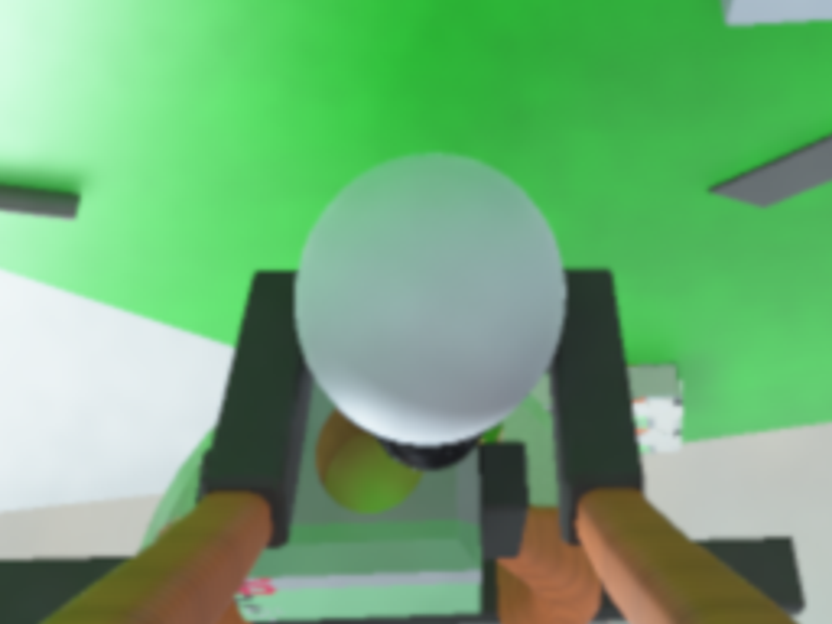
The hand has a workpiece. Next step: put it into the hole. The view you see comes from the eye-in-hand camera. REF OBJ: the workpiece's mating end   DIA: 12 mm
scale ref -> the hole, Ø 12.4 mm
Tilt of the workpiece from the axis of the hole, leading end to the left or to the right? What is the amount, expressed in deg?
Left, 1°
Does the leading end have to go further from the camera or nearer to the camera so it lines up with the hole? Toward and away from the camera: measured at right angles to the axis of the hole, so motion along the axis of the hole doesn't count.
Further
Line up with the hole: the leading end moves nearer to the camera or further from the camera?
Further
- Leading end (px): (430, 408)
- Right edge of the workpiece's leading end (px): (488, 399)
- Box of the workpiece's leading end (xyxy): [372, 350, 488, 472]
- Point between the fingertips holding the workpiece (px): (433, 297)
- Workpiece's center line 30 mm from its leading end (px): (430, 267)
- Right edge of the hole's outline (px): (428, 439)
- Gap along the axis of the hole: 16 mm
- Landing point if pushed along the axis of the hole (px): (433, 463)
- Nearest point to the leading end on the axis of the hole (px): (363, 394)
